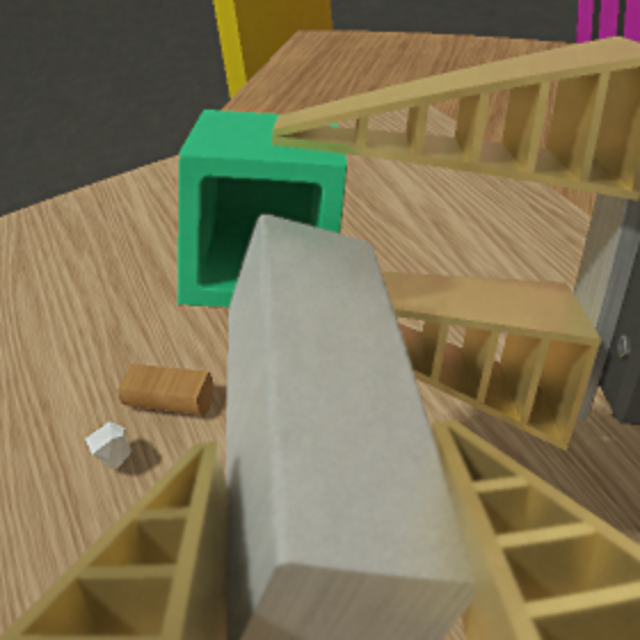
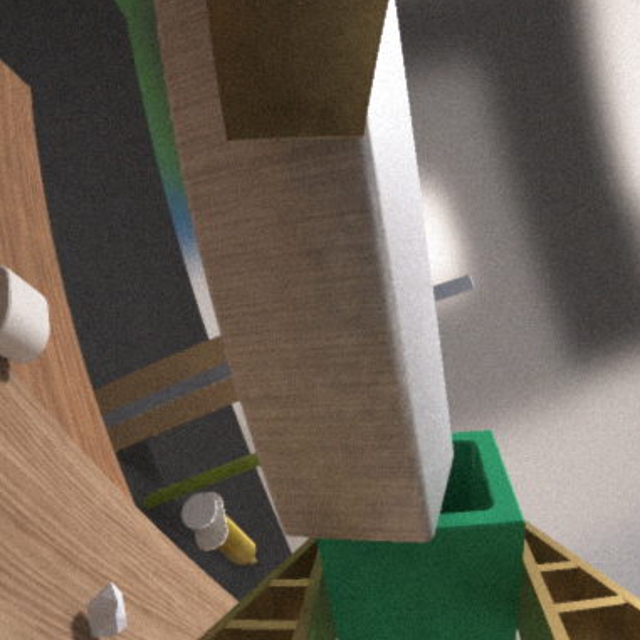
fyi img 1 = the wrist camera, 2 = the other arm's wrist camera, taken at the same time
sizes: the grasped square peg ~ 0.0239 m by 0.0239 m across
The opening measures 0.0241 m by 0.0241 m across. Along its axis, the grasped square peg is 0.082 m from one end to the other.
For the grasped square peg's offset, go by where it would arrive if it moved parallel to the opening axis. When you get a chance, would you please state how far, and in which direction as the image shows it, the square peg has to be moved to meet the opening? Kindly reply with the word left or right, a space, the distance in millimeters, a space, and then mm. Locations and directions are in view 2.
right 7.7 mm
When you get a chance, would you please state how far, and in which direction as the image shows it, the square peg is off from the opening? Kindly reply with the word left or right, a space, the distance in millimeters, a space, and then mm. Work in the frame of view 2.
left 7.7 mm
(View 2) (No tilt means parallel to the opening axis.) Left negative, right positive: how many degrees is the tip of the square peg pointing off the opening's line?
5.1°
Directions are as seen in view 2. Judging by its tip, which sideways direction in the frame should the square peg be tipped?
Left
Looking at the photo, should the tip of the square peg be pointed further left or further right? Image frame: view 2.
It should be pointed further left.
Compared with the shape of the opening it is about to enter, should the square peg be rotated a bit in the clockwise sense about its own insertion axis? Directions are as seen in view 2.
No
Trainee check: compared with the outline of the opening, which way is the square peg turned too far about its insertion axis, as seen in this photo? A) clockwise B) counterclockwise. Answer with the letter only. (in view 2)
A
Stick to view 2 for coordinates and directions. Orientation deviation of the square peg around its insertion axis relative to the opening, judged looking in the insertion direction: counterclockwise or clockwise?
clockwise
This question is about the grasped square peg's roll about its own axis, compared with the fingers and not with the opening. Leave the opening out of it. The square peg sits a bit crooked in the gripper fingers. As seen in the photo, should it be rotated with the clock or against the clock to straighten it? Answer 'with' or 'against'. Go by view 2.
against
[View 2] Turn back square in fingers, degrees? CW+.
-22.6°
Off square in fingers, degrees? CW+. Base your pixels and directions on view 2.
+22.6°
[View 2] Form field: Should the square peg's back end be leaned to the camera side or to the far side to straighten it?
The back end should be leaned 3.3° to the far side.
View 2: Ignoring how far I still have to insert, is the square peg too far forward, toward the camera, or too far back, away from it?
It's too far forward.
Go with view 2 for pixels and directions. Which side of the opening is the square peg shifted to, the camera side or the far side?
The camera side, 8.6 mm.
